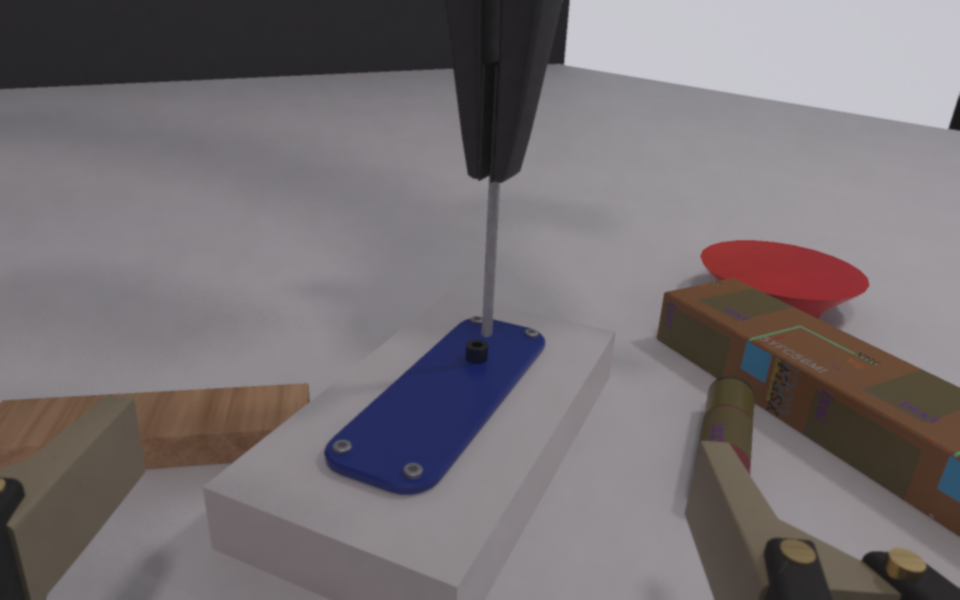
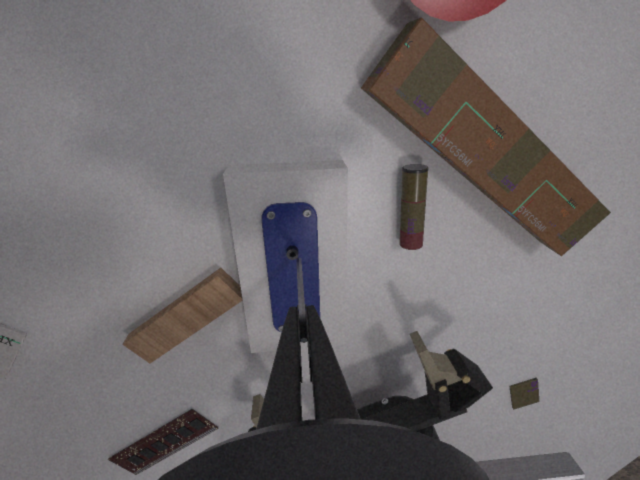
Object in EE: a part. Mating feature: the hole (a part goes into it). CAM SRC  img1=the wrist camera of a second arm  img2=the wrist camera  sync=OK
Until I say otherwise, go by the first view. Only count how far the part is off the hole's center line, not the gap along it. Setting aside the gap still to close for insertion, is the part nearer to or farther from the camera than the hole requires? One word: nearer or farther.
nearer
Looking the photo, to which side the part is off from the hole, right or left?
Right
